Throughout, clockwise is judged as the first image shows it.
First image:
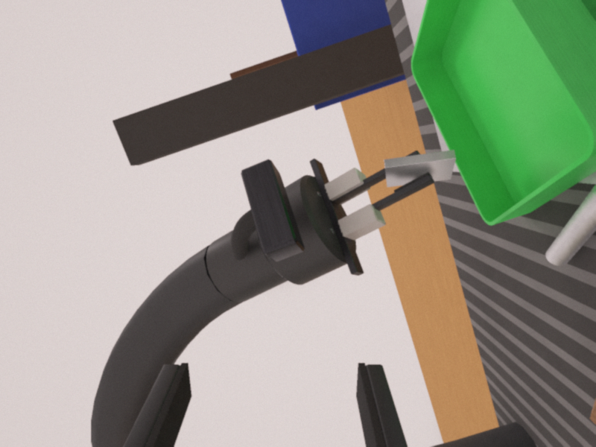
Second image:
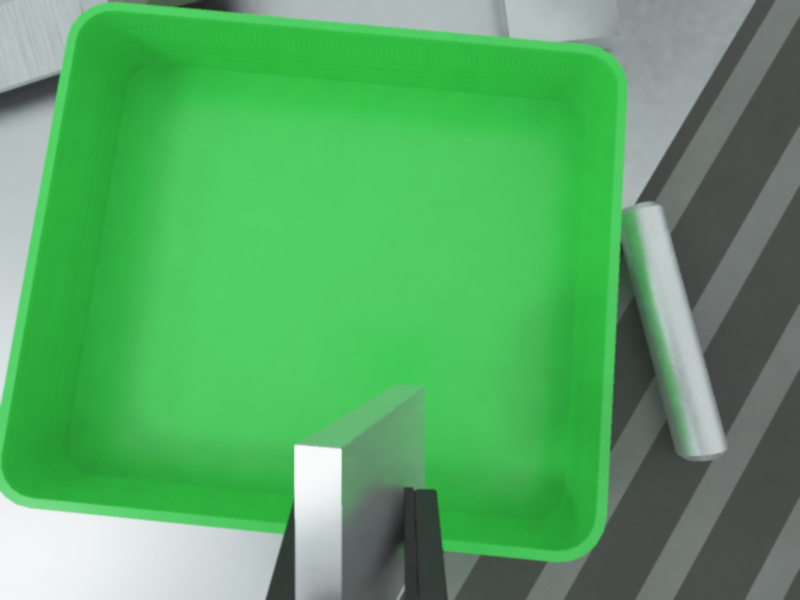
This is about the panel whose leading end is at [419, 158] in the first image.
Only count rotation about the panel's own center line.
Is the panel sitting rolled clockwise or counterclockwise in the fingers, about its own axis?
clockwise

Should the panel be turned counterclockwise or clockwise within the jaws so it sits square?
counterclockwise
